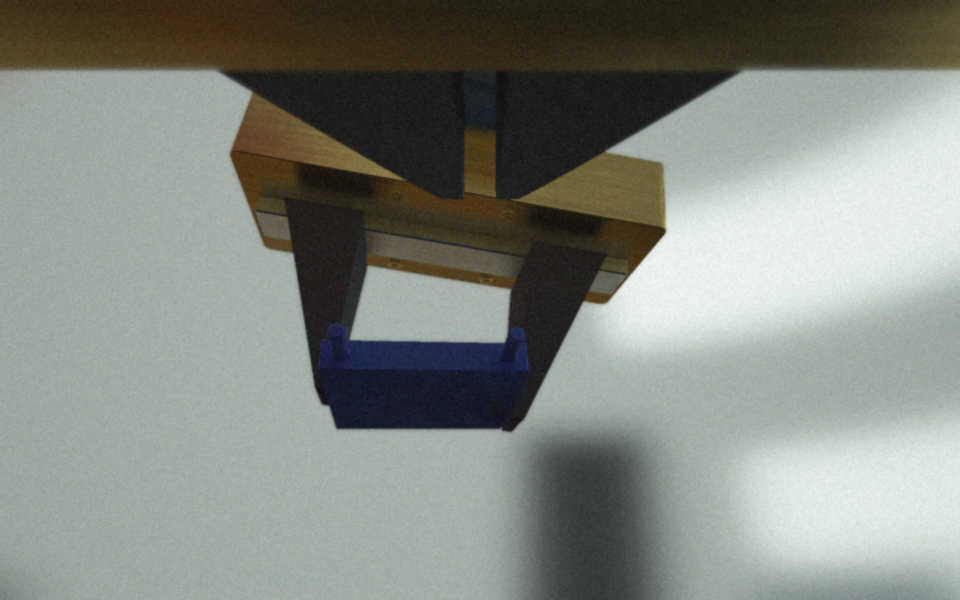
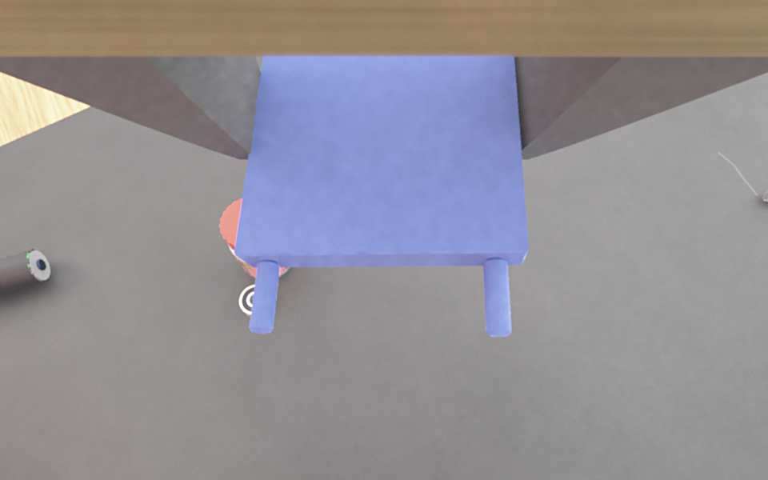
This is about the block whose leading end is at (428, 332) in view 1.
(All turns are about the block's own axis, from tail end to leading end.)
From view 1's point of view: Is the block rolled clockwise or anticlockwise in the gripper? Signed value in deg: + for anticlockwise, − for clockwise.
8

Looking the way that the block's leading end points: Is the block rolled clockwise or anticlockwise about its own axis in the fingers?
clockwise
